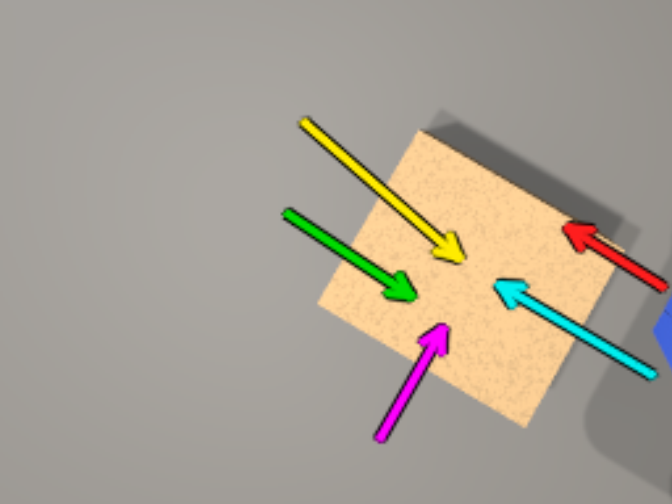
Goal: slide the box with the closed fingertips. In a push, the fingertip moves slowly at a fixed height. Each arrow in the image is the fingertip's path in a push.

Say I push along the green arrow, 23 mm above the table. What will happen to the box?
It slides, and turns counterclockwise by about 15° (seen from above).
